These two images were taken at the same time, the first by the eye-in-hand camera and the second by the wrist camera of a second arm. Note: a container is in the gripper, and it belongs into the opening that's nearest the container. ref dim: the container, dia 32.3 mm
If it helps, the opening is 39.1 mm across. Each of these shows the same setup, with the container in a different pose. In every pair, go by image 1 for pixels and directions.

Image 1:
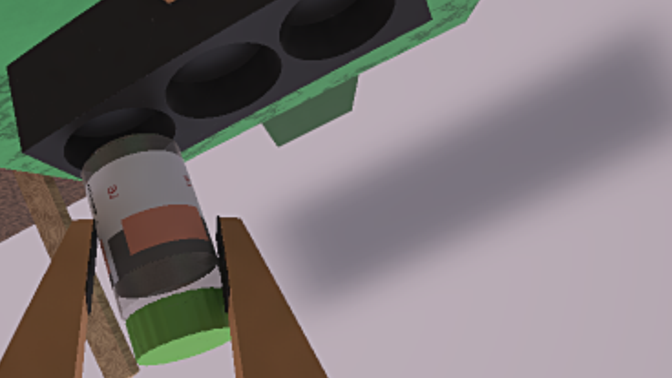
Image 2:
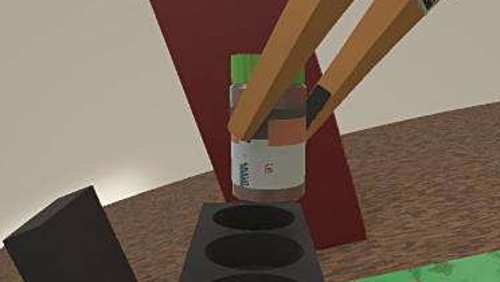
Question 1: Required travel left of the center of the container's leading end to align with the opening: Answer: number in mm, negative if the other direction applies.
1.3
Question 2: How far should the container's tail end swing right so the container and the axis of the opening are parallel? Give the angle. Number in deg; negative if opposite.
-1.3
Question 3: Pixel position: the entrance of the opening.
(120, 142)
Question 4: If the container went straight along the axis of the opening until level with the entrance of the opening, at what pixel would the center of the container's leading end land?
(120, 129)

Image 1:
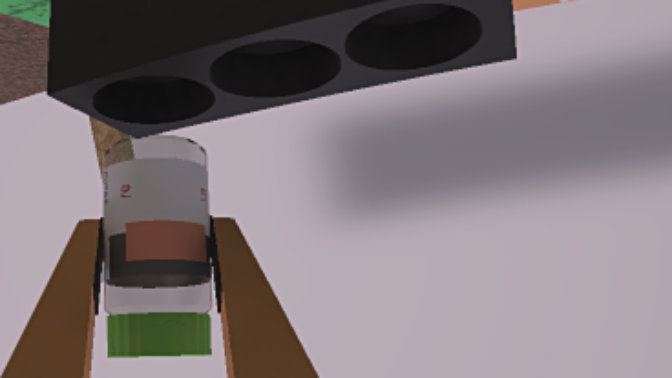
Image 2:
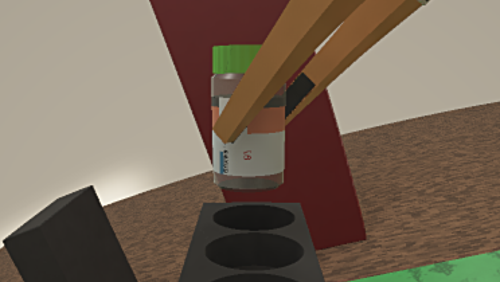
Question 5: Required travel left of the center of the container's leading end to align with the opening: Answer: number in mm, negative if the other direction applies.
0.1
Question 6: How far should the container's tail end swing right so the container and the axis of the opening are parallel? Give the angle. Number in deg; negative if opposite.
0.5
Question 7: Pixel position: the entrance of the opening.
(153, 101)
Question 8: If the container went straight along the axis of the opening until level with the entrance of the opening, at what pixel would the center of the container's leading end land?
(153, 105)
